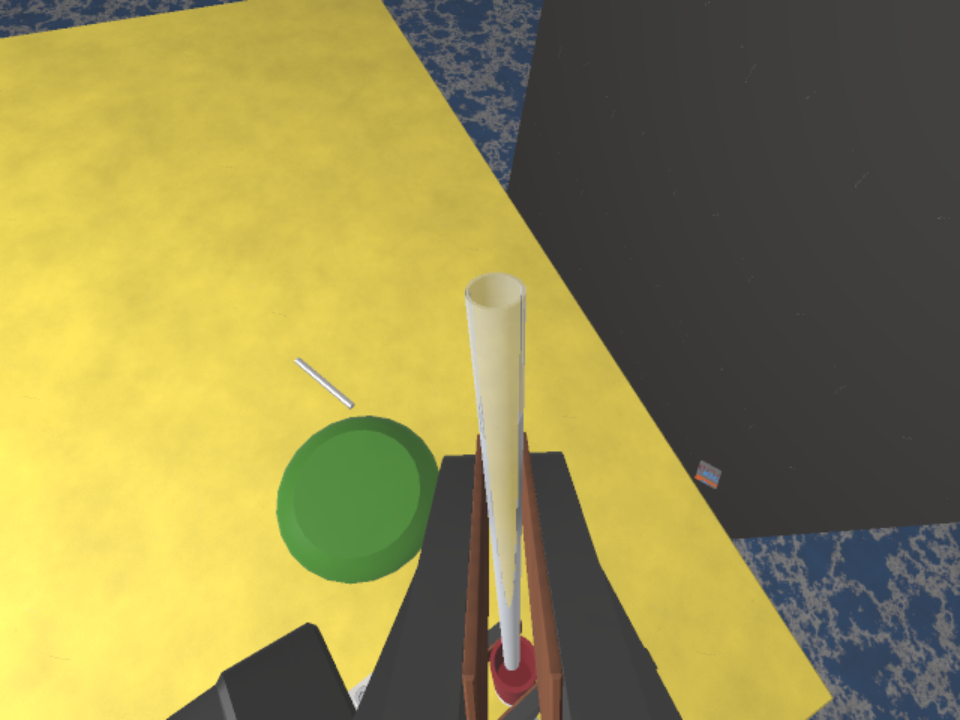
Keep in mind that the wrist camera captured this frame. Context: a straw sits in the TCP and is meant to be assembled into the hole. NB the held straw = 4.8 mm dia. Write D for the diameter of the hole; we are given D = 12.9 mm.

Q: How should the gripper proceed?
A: It's lined up and straight, so guide it straight in.
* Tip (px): (511, 661)
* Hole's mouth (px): (514, 662)
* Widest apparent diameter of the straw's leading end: 18 px
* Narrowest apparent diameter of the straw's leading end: 15 px
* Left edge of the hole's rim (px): (494, 662)
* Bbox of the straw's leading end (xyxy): [504, 652, 519, 670]
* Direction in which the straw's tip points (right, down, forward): [0.06, 0.69, 0.72]
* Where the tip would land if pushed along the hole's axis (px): (511, 662)
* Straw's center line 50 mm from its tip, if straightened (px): (510, 619)
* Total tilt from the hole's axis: 0°
